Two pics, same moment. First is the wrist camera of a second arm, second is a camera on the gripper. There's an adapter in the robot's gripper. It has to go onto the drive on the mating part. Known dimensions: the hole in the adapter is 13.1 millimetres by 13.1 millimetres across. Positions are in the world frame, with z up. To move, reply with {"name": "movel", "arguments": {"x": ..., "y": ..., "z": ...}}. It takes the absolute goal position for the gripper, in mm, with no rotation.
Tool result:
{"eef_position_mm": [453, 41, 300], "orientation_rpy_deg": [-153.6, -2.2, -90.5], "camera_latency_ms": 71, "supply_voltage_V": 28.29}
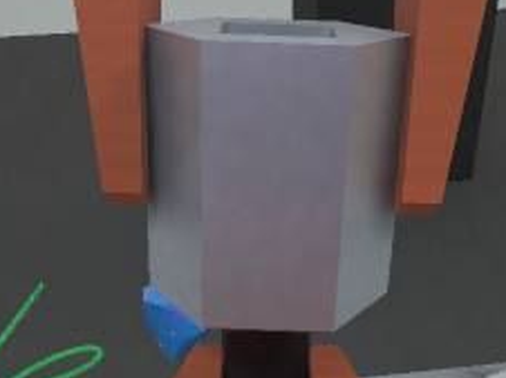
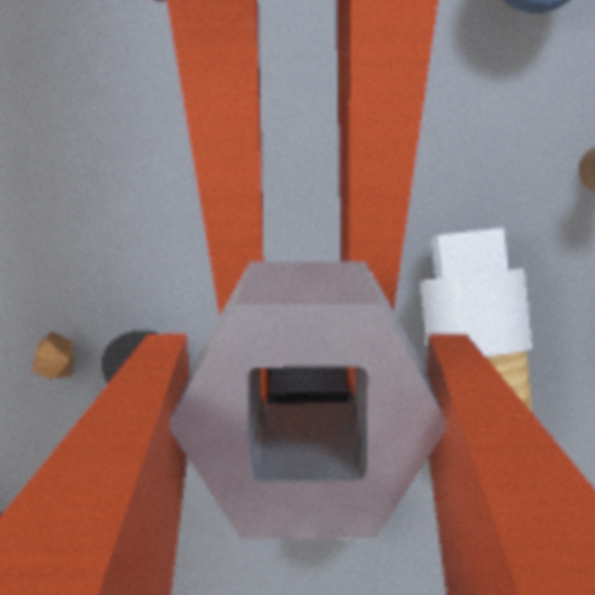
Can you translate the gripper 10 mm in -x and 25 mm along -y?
{"name": "movel", "arguments": {"x": 443, "y": 16, "z": 300}}
